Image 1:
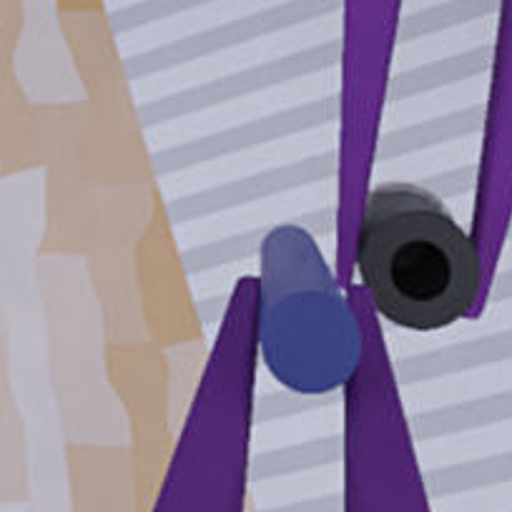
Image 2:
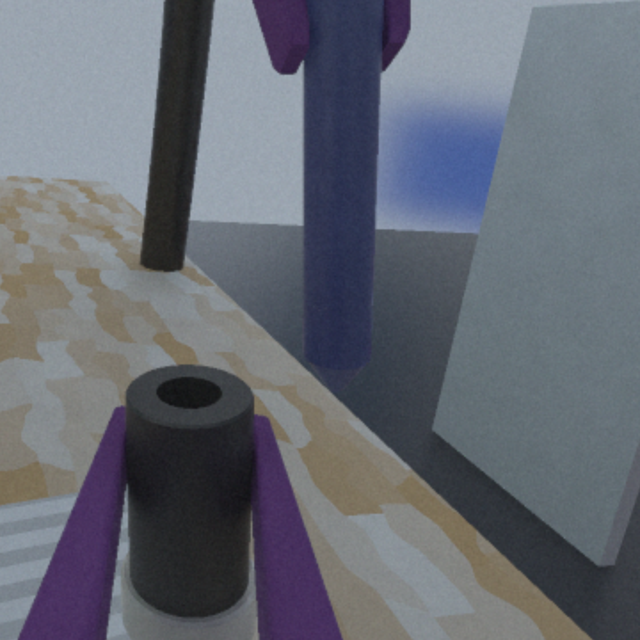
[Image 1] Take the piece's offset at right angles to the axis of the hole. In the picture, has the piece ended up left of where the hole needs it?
Yes

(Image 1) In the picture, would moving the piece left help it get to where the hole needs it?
No

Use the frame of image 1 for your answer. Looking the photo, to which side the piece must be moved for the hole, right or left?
Right

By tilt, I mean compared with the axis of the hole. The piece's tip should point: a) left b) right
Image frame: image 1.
b

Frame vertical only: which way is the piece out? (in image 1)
Toward the top

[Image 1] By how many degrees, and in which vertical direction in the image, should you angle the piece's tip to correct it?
2° up

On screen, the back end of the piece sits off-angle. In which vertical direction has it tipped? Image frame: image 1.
Up
